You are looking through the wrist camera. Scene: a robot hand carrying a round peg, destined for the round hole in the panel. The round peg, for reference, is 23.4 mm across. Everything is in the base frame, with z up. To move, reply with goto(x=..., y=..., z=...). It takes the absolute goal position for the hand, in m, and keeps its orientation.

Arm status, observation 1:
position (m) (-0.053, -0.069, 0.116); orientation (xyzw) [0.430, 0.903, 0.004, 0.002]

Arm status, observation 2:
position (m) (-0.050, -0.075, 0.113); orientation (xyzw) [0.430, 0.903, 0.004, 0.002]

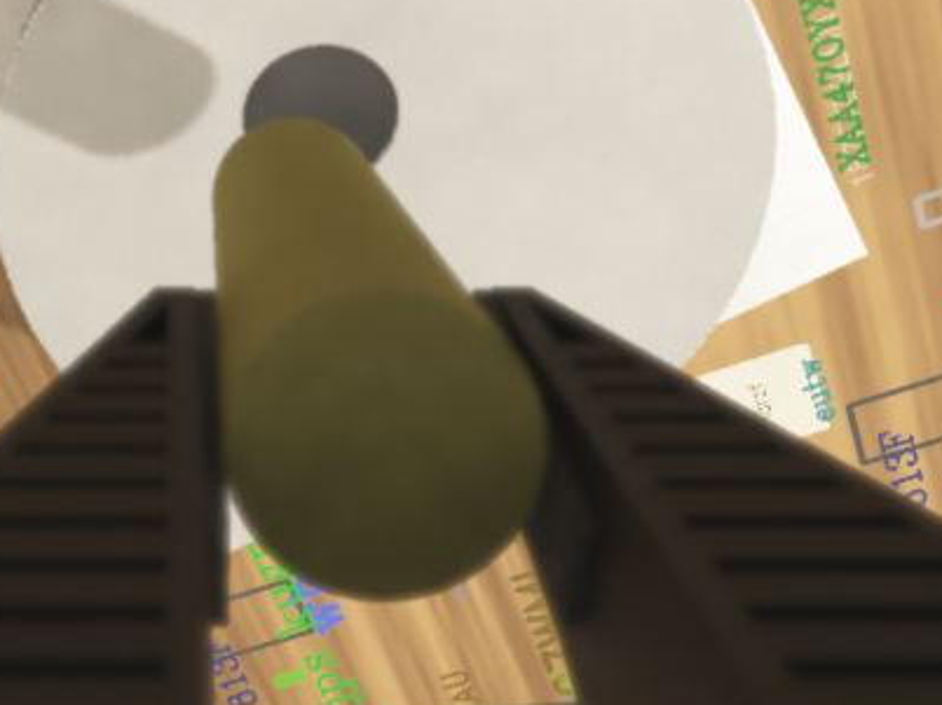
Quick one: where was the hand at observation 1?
(-0.053, -0.069, 0.116)

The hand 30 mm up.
goto(x=-0.050, y=-0.075, z=0.143)

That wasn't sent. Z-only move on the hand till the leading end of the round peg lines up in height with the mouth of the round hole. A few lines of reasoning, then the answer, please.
Now at (-0.050, -0.075, 0.113)
Move by (0.000, 0.000, -0.020)
x: -0.050 + 0.000 = -0.050
y: -0.075 + 0.000 = -0.075
z: 0.113 - 0.020 = 0.093
Final answer: goto(x=-0.050, y=-0.075, z=0.093)
